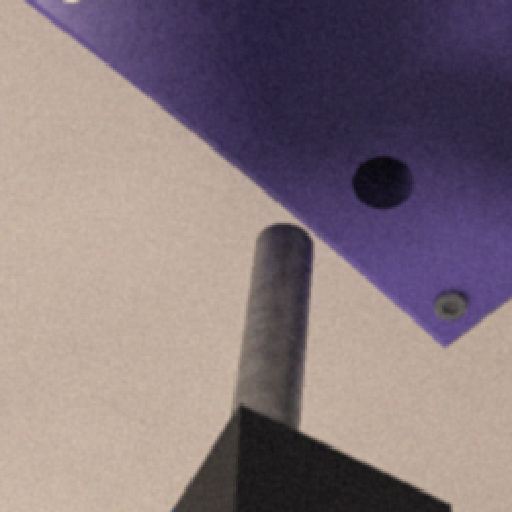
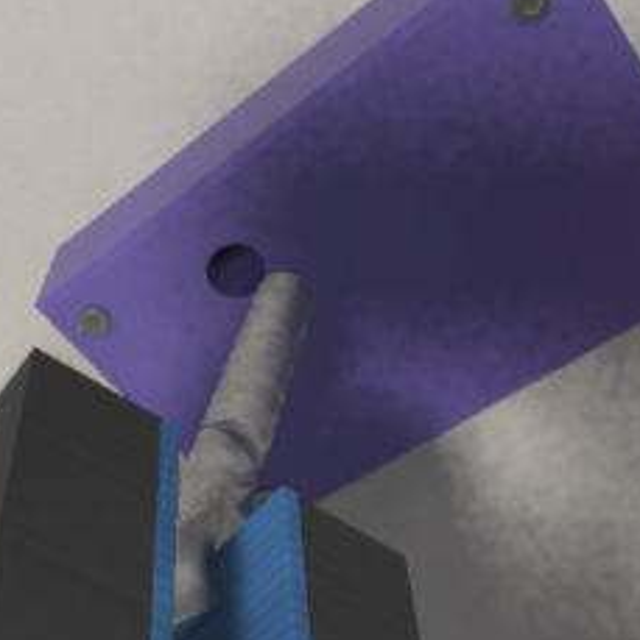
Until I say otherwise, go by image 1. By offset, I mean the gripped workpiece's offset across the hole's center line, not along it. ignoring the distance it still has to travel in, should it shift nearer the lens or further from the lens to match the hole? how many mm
further from the lens, 5 mm
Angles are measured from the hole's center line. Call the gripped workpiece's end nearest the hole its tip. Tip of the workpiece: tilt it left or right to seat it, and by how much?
Left by 3°
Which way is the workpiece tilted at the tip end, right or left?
Right
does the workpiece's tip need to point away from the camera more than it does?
yes
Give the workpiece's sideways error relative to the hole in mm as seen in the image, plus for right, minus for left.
-10 mm
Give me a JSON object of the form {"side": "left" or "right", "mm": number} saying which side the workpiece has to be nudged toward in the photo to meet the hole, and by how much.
{"side": "right", "mm": 10}
